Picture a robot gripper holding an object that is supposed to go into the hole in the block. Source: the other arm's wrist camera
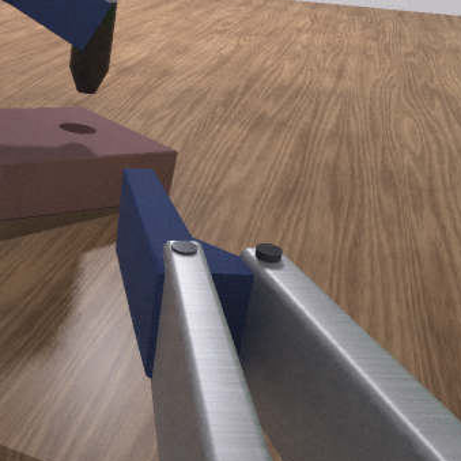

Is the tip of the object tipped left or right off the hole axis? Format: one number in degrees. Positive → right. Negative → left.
2
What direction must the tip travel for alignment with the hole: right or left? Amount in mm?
left, 1.3 mm
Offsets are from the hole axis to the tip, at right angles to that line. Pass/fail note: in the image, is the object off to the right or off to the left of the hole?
Off to the right
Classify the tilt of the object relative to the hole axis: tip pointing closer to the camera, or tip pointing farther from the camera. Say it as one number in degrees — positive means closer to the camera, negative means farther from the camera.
-3
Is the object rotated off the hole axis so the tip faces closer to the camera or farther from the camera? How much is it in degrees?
farther, 3°
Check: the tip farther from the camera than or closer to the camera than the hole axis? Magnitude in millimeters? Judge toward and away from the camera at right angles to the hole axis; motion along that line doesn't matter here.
Can't tell exactly from this view: probably between 16.0 mm closer and 5.0 mm closer. I'd look again from closer, or from another side.
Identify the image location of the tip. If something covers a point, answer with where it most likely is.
(86, 91)
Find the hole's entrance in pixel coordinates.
(77, 128)
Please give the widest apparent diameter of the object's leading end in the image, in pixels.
19 px
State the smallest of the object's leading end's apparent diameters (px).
5 px
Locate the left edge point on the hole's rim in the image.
(59, 125)
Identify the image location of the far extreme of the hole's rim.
(78, 123)
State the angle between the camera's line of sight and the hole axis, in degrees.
75°
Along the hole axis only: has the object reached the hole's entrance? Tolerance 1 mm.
no
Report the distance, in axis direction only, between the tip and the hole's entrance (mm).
20.6 mm
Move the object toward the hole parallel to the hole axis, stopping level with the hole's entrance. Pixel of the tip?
(79, 133)
